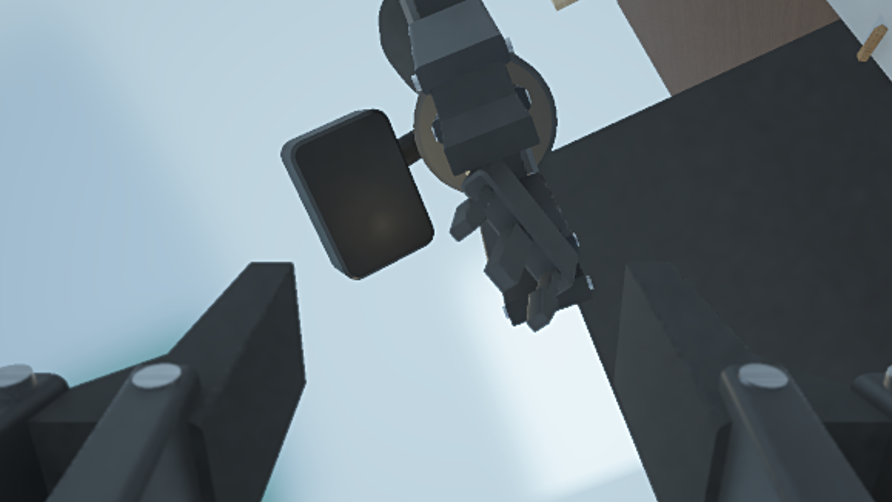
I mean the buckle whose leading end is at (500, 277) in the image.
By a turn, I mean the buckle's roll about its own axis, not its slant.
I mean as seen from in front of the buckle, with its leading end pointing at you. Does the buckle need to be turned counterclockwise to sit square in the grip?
no
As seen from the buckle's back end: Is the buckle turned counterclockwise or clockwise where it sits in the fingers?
clockwise
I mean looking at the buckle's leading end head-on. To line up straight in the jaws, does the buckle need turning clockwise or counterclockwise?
clockwise
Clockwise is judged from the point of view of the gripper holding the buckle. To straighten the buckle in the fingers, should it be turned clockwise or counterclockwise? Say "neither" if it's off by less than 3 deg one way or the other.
counterclockwise
